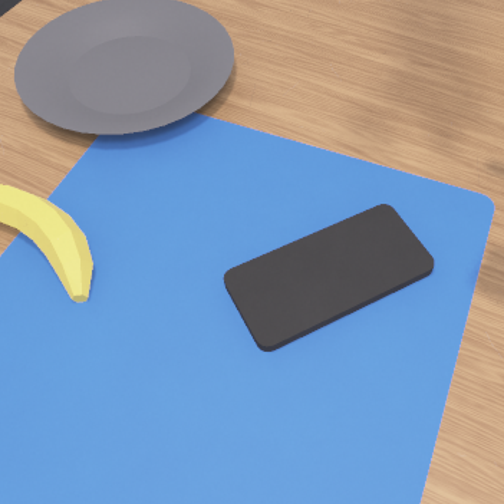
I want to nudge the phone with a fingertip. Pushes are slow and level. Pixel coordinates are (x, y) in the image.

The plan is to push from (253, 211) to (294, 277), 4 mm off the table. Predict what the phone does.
It slides, and turns counterclockwise by about 20° (seen from above).

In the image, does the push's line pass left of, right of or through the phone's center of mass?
Left of it

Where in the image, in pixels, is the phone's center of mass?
(330, 272)

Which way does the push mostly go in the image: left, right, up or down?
down
